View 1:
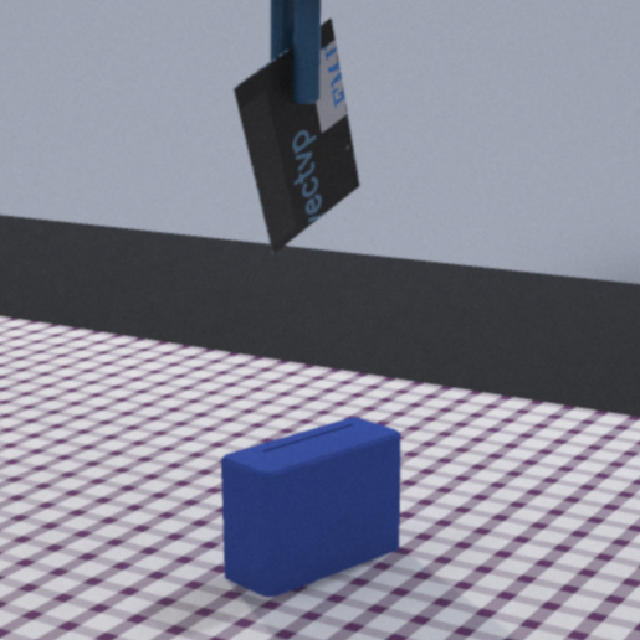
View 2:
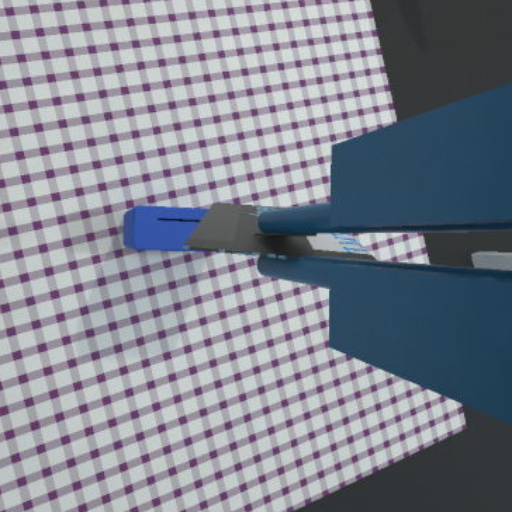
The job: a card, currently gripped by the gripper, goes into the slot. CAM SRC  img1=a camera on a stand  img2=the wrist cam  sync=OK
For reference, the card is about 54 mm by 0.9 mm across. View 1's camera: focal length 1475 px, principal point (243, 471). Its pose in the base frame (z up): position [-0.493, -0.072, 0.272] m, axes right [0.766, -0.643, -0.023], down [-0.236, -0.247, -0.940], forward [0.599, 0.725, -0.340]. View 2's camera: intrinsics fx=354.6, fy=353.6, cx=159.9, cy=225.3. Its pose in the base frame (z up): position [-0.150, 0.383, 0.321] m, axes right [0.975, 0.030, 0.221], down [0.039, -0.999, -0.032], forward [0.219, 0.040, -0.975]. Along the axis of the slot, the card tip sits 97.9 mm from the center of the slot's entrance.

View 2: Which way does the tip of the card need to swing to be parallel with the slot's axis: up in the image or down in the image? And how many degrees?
10° down
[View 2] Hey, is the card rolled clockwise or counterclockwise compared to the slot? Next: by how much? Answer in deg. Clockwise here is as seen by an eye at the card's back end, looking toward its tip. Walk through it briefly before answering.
Across its tip, its midline runs from (216, 203) to (320, 210)
Matched to the slot, that would run from (216, 203) to (320, 210)
So it's rolled about 0°
Answer: 0°
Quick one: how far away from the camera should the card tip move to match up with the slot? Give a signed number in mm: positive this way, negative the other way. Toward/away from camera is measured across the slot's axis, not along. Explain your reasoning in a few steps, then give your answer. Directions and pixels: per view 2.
View 2: tip at (266, 206), slot at (192, 220)
View 1: tip at (316, 219), slot at (309, 437)
Let g be the gap along the axis, d the offset away from view 2's camera, and s the offset downward in view 2
s ≈ -1.2 mm
In view 2 it looks 38.6 mm out along the axis: 0.31 g + 0.95 d + 0.01 s = 38.6
In view 1 it looks 95.3 mm out along the axis: 0.95 g + 0.26 d - 0.19 s = 95.3
Solving: g = 97.7 mm, d = 8.8 mm
Answer: -8.8
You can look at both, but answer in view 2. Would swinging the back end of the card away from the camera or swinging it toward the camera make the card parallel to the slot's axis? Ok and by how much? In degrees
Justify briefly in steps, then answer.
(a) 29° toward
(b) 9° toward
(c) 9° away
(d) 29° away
Tip at (266, 206)
50 mm back along its center line: (270, 228)
If it were straight, that would be at (334, 195)
The difference has a component of 56.8 px toward the camera
At about 2.35 px/mm, that's 56.8 / 2.35 = 24.2 mm
Its back end leans asin(24.2 / 50) = 29° that way, so its tip points away from the camera
Answer: d
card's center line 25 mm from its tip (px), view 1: (307, 174)
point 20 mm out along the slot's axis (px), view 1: (308, 395)
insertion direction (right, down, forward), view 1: [0.02, 0.94, 0.34]
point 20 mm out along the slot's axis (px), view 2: (200, 219)
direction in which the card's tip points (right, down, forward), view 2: [0.25, -0.22, 0.94]
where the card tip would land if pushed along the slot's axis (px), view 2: (202, 217)
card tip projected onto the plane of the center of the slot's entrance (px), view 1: (318, 432)
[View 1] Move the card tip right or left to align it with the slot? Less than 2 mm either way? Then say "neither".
left
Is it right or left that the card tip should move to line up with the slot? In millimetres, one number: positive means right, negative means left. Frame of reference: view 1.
-4.2
